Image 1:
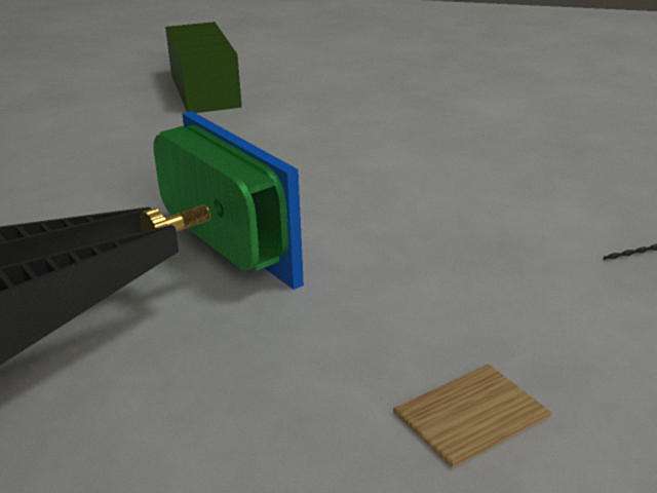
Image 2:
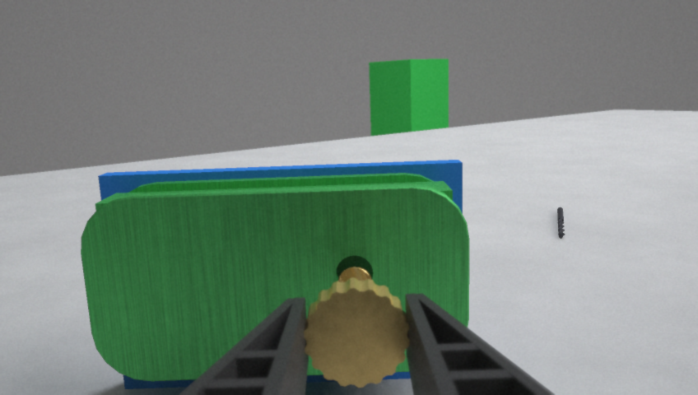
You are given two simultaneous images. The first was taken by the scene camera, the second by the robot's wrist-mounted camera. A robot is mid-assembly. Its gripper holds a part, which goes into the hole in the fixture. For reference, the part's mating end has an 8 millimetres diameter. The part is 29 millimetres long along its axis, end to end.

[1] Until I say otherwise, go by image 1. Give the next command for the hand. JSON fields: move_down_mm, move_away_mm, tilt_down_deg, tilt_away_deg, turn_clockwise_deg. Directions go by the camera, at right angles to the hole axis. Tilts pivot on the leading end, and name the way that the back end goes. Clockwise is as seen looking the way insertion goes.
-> {"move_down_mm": 0.0, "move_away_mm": 0.0, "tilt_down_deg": 0, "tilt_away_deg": 0, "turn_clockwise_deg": 0}
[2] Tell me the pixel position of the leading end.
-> (206, 212)
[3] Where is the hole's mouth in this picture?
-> (218, 208)
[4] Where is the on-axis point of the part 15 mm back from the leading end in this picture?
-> (177, 222)
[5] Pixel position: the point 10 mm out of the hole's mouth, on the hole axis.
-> (200, 214)
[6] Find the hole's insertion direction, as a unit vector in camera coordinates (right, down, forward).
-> [0.79, -0.32, 0.52]
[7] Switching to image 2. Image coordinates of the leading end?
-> (354, 282)
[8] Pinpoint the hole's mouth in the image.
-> (354, 273)
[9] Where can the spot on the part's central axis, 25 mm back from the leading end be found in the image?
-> (356, 329)
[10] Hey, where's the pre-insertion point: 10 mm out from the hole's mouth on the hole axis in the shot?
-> (355, 288)
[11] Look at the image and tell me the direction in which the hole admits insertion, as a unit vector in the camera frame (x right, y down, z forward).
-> [-0.01, -0.20, 0.98]
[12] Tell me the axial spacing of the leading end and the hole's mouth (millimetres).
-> 6.5 mm
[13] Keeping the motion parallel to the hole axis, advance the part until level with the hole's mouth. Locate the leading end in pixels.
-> (354, 273)
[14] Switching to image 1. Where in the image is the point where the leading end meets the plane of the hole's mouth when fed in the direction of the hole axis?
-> (218, 208)
